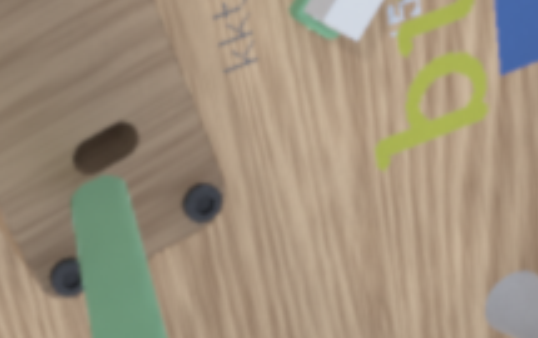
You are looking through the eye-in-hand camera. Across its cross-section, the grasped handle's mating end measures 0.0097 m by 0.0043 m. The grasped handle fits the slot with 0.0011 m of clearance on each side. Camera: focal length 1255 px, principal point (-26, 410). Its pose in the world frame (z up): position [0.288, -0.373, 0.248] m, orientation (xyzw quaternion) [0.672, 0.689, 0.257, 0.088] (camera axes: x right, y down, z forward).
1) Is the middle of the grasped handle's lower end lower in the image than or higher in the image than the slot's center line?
lower

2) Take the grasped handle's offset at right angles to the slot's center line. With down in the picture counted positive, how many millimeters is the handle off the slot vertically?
5.5 mm

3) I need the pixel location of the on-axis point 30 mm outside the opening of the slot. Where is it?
(170, 209)

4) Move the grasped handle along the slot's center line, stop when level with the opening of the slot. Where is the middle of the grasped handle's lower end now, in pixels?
(92, 182)

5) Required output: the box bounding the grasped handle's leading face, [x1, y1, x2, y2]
[79, 175, 112, 197]

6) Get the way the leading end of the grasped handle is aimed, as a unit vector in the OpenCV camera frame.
[0.00, -0.53, 0.85]

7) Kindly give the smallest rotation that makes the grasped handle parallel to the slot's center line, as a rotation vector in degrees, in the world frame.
[-13, -4, 0]

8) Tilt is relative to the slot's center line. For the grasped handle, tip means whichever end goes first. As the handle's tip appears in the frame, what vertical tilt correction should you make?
Tip tilted down

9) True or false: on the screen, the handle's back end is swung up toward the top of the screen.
False

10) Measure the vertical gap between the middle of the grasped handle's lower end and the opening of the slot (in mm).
2.3 mm

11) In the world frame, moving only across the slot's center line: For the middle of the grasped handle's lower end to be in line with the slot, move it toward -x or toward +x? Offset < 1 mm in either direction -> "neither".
-x

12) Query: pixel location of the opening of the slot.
(105, 148)

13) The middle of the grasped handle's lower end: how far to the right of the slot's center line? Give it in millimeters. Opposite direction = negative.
-2.1

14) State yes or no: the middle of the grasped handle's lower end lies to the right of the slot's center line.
no

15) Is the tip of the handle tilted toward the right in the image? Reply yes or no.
yes

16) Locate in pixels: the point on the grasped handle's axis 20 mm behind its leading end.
(106, 236)

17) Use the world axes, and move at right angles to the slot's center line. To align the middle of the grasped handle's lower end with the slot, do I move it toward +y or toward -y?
+y
